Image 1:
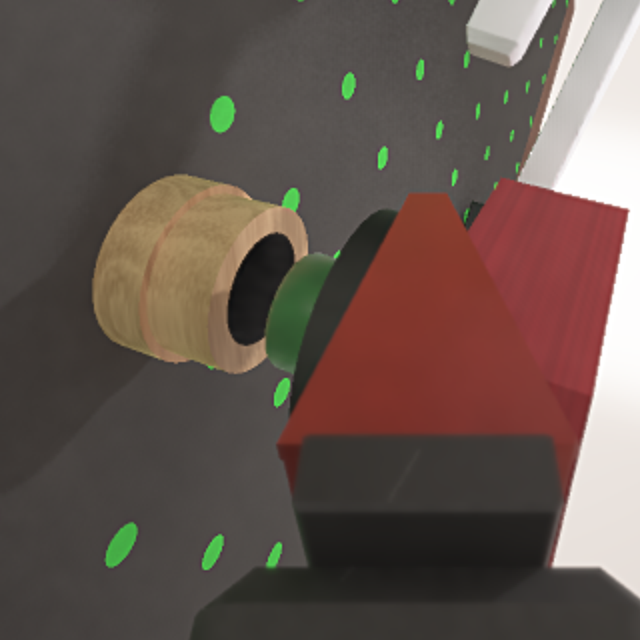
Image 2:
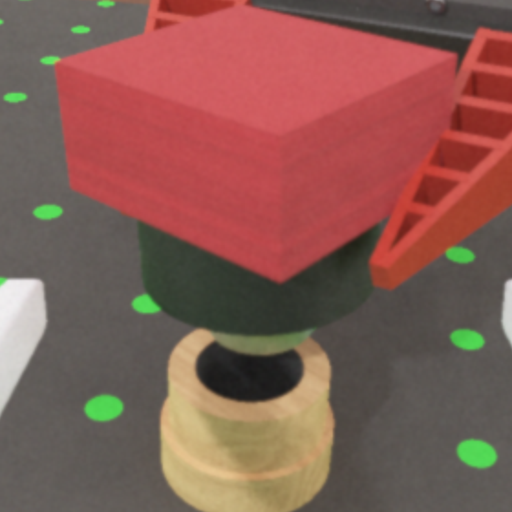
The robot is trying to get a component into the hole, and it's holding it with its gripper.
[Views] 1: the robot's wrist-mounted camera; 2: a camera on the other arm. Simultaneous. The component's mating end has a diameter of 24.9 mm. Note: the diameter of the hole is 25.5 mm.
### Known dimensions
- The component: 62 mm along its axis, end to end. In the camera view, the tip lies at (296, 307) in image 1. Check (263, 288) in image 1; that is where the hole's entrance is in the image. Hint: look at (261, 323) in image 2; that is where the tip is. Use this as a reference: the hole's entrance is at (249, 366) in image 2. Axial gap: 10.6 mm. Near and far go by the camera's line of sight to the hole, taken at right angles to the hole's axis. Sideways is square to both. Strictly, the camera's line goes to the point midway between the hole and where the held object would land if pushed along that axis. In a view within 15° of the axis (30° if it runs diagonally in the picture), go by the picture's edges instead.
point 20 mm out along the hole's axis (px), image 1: (341, 311)
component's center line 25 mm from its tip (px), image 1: (402, 344)
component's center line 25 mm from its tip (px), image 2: (259, 226)
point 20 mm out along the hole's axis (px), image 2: (252, 294)
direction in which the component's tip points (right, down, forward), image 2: [0.01, 0.87, 0.50]
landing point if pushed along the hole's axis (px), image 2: (259, 360)
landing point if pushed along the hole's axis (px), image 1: (255, 295)

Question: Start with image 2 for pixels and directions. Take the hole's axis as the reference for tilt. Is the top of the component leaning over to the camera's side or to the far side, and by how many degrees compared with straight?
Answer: To the far side, 2 degrees.

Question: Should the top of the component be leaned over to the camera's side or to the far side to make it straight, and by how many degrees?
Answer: To the camera's side, 2 degrees.

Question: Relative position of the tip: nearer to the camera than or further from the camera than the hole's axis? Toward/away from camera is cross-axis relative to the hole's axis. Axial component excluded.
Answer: further

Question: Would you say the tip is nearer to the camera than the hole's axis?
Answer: no

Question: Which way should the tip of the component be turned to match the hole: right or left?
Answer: Left

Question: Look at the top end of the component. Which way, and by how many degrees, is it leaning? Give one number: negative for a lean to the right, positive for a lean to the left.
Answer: +3°

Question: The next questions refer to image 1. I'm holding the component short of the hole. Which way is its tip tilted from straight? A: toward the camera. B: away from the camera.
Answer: A

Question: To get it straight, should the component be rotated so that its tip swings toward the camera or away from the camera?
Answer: Away from the camera

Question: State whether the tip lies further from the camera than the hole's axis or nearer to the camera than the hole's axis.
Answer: nearer
